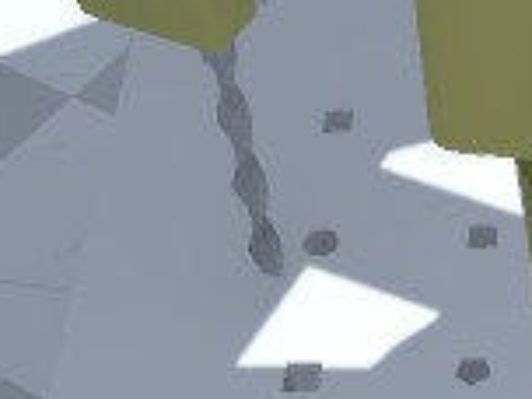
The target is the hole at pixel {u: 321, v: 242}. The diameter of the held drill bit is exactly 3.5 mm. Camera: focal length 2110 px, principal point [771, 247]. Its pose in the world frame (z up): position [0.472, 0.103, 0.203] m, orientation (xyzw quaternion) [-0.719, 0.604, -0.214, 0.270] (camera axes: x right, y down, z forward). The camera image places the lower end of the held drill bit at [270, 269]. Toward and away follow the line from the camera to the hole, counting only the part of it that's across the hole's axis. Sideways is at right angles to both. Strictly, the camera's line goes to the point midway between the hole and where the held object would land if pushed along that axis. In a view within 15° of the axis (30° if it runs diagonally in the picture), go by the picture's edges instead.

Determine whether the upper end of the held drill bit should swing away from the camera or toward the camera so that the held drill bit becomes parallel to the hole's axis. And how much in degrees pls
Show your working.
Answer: If it were straight, the held drill bit would be seen about 42° from end-on
It's seen about 53° from end-on
Its upper end leans 53 - 42 = 11° away from the camera, so its lower end points toward the camera
So: toward, 11 deg
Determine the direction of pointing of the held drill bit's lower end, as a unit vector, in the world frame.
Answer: [-0.18, -0.05, -0.98]
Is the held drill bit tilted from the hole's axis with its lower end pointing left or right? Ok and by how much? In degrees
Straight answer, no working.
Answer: left, 3 deg
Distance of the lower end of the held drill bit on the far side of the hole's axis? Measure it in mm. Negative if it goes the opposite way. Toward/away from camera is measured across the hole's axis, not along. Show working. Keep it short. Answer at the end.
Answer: Lower end at [270, 269], hole at [321, 242]
Gap along the axis ≈ 0.4 mm
Pushed straight in, it lands at [271, 272]
Its miss has a component of 15.1 px toward the camera
Scale that way ≈ 6.79 px/mm
Offset = 15.1 / 6.79 = 2.2 mm
So: -2.2
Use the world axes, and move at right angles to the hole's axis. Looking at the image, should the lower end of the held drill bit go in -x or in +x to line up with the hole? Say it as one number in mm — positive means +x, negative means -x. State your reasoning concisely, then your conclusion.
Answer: Move right ≈ 6.0 mm, along [0.51, -0.86, 0.00]
Move away from the camera ≈ 2.2 mm, along [0.86, 0.51, 0.00]
x: 6.0 × 0.51 + 2.2 × 0.86 = 5.0 mm
So: +5.0
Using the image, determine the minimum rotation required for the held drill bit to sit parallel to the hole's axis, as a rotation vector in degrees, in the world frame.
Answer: [3, -11, 0]
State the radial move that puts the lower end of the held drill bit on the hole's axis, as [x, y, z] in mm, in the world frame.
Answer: [5.0, -4.0, 0.0]
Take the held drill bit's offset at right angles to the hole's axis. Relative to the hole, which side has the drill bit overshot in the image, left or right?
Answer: Left
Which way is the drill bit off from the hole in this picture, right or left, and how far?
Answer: Left, 6.0 mm
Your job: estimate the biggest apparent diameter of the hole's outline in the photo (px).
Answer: 36 px
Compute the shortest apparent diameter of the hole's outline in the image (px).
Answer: 26 px
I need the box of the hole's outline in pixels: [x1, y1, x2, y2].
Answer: [303, 229, 339, 256]
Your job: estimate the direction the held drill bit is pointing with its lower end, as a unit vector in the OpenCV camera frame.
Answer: [0.04, 0.78, 0.62]
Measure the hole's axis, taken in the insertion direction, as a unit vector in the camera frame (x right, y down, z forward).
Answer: [0.02, 0.65, 0.76]
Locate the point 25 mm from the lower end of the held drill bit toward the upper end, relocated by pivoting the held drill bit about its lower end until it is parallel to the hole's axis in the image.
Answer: [220, 109]
